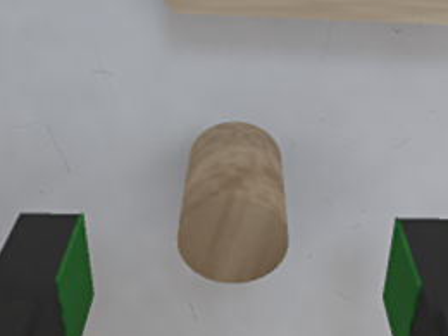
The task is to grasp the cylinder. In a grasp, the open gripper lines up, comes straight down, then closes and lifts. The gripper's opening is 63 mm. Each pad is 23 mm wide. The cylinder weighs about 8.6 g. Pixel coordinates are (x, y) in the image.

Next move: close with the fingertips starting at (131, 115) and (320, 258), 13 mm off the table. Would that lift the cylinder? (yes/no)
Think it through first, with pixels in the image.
Way in: clear.
The fingers overlap it by 18 mm from their tips.
Width at the pads: 23 mm
Once gripped, the pads press on it head-on.
Weight: about 8.6 g
Center of mass: (234, 198), 0 mm horizontally from the middle of where it's gripped
The pads can hold that.
Answer: yes
